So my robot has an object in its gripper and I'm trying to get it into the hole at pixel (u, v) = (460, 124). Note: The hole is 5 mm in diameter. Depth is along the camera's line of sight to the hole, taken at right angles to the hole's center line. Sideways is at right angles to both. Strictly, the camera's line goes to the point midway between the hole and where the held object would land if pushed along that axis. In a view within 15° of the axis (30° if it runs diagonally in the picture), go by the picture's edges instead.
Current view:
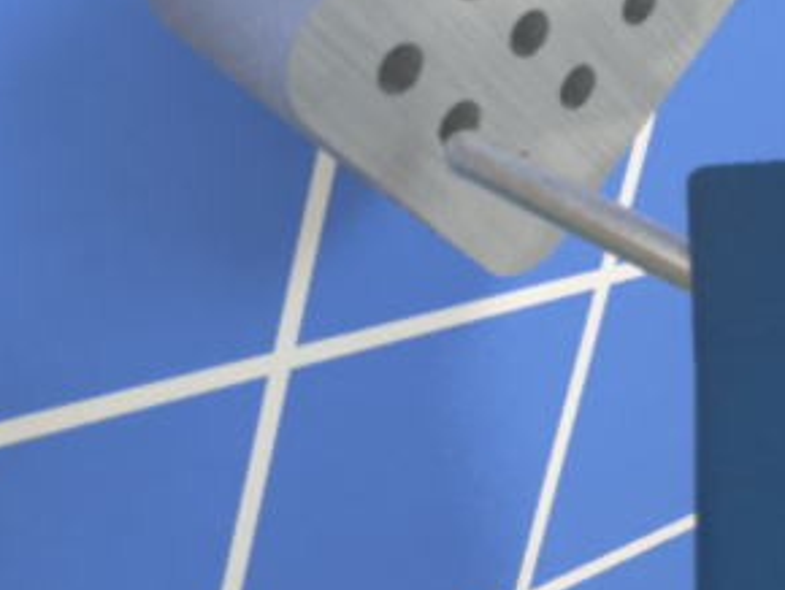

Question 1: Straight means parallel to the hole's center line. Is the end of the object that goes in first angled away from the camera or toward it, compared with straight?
toward
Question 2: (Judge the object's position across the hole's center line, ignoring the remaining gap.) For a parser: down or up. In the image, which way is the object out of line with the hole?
down
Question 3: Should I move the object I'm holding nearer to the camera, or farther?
I should move it farther.
